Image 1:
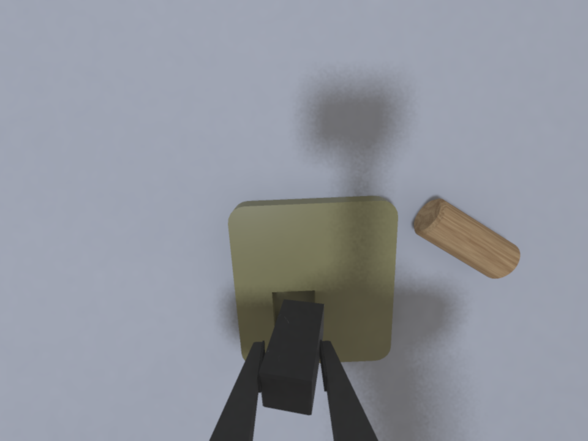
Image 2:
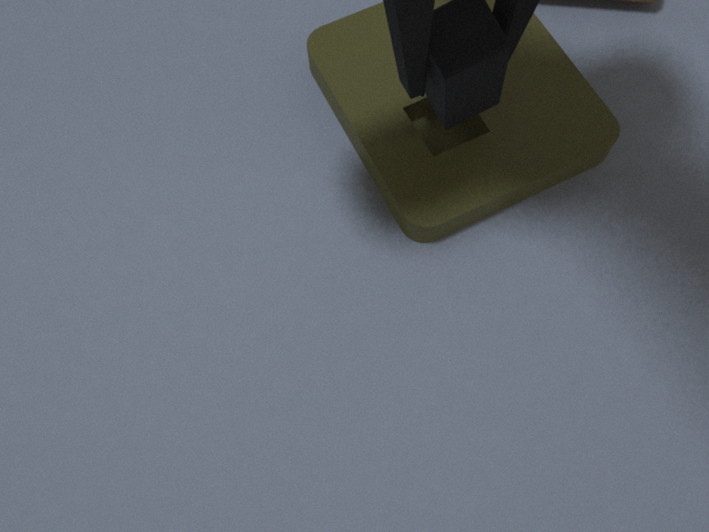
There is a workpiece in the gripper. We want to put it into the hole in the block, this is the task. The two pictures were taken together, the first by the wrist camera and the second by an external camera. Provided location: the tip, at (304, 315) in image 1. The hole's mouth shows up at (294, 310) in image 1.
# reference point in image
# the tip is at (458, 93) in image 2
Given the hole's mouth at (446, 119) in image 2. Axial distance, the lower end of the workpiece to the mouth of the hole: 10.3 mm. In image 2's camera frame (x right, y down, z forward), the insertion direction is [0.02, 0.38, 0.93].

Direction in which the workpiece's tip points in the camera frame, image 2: [0.14, 0.13, 0.98]
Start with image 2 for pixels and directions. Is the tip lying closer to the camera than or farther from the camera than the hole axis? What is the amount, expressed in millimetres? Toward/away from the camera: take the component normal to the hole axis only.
6 mm farther
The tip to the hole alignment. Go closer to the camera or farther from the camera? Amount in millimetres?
6 mm closer
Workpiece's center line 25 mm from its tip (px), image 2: (459, 66)
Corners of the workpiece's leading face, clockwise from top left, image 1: (286, 299), (322, 303), (321, 331), (287, 326)
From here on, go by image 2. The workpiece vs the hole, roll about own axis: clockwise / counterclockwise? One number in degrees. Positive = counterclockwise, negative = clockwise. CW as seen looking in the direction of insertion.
-2
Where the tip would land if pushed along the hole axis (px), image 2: (455, 109)
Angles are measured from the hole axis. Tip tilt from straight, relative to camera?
16° away from the camera.
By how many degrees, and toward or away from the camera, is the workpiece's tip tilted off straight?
16 degrees, away from the camera.
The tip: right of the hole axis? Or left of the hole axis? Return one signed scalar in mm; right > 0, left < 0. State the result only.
+3
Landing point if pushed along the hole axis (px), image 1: (303, 306)
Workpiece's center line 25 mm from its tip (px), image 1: (296, 350)
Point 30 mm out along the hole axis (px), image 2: (455, 71)
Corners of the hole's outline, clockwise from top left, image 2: (402, 107), (458, 84), (490, 131), (433, 156)
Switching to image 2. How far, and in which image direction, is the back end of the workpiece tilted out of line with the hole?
4° to the left
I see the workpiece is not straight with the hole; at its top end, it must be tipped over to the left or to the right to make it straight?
It must be tipped to the right.
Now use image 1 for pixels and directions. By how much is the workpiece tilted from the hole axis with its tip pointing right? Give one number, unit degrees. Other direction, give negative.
+13
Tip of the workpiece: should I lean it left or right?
Left.
